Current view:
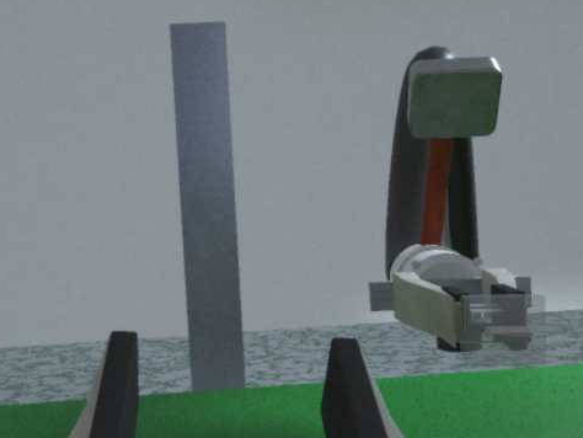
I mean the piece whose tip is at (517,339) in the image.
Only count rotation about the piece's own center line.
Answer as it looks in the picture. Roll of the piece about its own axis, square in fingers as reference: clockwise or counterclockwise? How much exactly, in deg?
1° clockwise
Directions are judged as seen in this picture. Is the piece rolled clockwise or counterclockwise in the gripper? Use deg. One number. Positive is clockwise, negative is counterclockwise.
1
